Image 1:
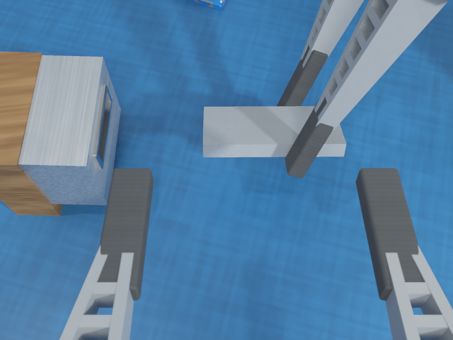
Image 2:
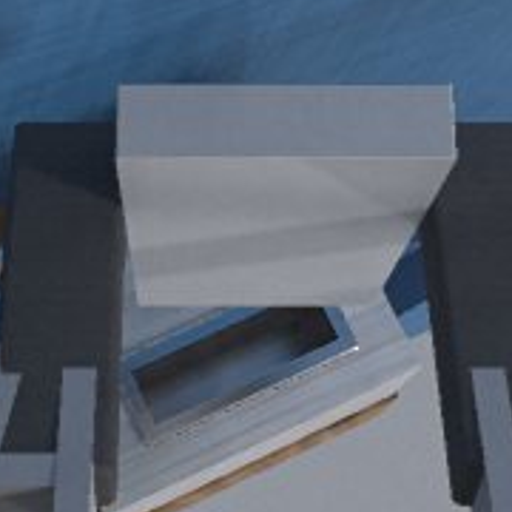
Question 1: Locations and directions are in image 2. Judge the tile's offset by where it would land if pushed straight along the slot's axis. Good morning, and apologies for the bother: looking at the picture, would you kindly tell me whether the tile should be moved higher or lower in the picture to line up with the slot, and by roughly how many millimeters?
Lower, by 1.2 mm
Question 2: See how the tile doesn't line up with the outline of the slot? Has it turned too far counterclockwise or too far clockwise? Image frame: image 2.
clockwise
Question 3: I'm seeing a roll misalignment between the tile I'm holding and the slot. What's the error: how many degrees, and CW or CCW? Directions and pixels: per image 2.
25° CW
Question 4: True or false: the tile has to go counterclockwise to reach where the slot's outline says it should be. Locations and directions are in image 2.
True.
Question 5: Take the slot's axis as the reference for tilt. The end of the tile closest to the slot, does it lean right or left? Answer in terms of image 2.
It leans right.
